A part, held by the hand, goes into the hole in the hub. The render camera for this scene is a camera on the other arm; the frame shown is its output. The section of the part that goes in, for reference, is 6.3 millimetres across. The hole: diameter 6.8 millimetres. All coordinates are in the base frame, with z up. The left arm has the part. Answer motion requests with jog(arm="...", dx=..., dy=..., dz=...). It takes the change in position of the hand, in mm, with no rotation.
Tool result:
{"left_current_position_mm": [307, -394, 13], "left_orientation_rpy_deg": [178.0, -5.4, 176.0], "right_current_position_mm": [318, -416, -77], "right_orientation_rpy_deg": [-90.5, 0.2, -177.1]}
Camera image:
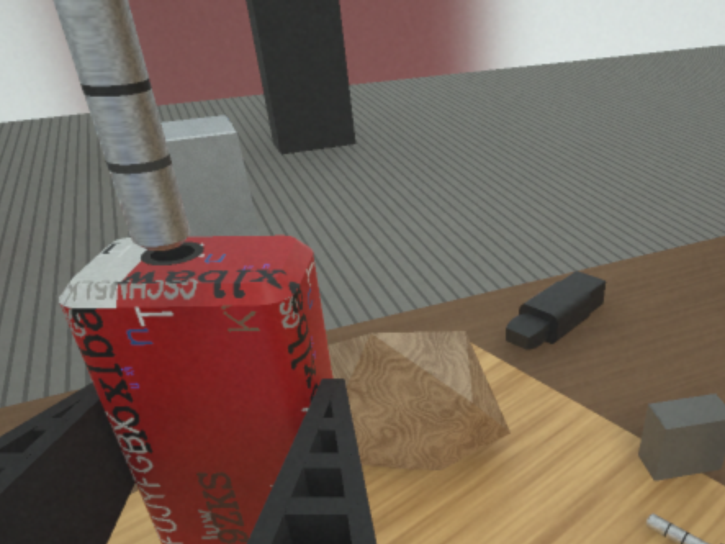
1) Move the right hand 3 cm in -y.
jog(arm="right", dx=0, dy=-30, dz=0)

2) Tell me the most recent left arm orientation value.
[178.0, -5.4, 176.0]
